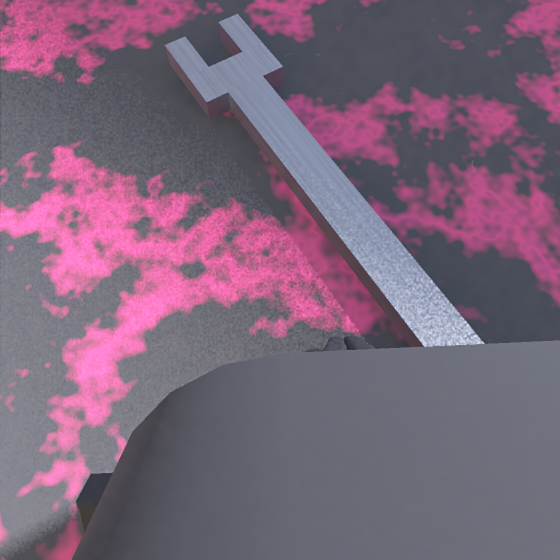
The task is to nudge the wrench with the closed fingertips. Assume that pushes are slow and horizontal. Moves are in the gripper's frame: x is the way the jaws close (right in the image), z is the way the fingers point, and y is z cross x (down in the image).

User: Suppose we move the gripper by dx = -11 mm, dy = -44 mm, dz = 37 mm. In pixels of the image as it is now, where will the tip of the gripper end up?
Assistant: [290, 168]

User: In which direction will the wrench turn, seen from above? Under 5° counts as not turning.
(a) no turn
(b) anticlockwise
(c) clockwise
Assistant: a
